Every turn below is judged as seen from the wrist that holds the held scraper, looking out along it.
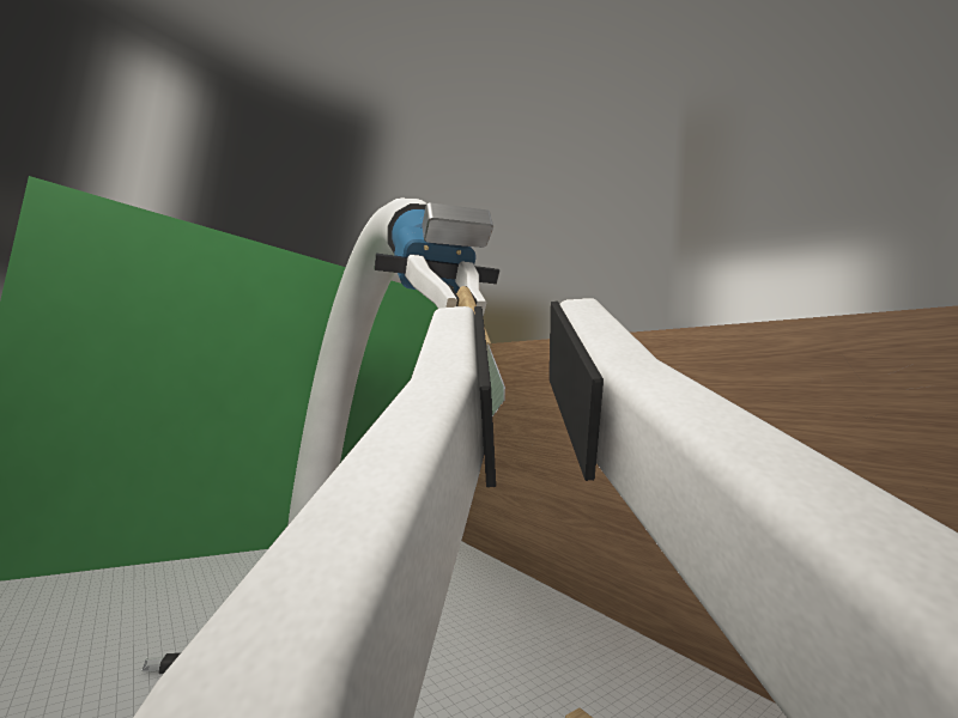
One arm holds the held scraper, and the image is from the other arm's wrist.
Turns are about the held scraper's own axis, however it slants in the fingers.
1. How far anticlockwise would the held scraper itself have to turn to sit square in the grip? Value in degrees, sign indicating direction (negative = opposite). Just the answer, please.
-15

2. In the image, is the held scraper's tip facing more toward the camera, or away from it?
toward
